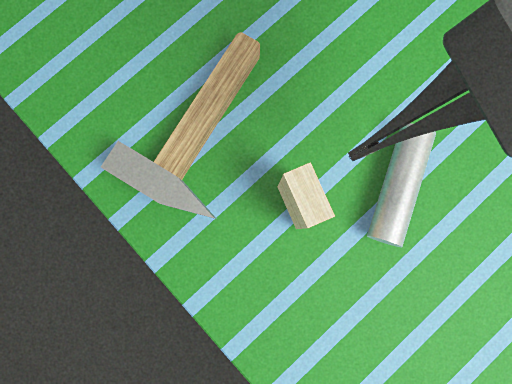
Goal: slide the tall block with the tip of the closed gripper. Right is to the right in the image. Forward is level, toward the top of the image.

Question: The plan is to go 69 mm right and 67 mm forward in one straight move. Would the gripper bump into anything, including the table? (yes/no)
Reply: no
